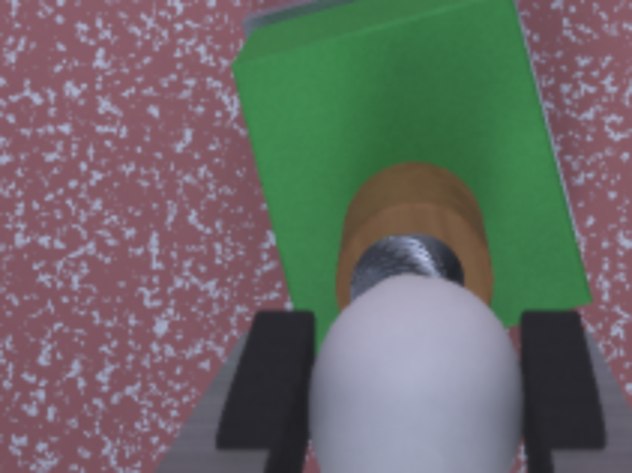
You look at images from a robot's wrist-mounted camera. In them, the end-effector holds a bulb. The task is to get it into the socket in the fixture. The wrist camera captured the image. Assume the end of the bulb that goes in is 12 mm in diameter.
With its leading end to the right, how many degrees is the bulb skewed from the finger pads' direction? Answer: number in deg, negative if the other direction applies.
-7
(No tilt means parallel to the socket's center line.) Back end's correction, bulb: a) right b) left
b
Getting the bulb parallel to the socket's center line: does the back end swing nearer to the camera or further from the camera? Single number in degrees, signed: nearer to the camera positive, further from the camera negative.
-4
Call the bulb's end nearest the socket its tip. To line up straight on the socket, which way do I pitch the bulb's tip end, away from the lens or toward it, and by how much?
Toward the lens, 4°
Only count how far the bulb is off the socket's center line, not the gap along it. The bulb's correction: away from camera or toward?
Away from the camera.
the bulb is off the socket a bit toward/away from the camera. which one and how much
toward, 5 mm
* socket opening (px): (414, 284)
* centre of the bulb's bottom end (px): (397, 282)
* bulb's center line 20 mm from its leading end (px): (411, 369)
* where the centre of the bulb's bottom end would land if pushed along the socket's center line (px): (398, 243)
